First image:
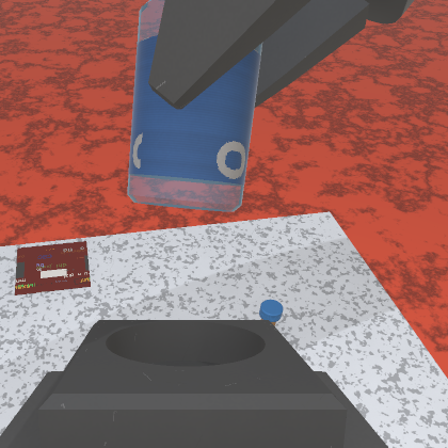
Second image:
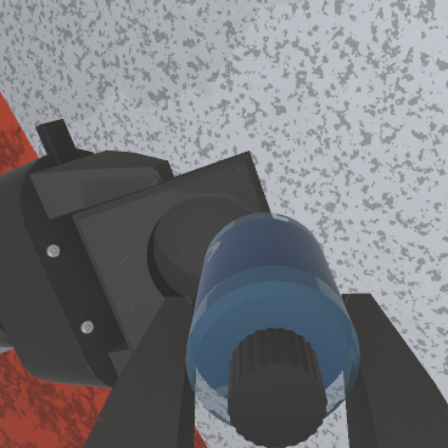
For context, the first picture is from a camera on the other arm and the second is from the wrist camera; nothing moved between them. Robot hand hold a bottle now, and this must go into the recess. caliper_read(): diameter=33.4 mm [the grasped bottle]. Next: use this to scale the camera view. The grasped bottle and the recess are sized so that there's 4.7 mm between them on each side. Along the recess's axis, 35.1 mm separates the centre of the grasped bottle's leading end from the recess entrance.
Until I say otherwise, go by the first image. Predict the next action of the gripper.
Swing the bottle's rear end 5° left, pivoting on its leading end. Shift the bottle 19 mm toward the camera. Then push it straight in.
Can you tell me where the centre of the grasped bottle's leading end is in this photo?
[183, 206]
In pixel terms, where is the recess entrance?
[185, 340]
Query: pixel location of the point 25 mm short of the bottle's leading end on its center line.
[192, 114]
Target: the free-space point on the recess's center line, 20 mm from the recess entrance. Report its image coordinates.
[185, 266]
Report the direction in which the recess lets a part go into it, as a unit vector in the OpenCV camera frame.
[0.00, 0.97, 0.24]
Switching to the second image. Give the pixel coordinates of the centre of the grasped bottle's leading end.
[264, 268]
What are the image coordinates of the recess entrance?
[209, 257]
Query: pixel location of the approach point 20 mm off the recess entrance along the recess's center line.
[204, 274]
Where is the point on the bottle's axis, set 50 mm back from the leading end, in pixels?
[273, 367]
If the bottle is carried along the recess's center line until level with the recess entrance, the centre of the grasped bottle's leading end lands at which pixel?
[261, 239]
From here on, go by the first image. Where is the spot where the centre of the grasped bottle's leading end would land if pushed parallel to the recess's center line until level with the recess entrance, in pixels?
[182, 322]
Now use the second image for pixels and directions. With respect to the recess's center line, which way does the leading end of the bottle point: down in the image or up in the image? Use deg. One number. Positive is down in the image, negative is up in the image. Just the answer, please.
-6
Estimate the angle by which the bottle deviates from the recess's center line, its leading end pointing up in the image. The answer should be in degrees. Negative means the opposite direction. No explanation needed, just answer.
6
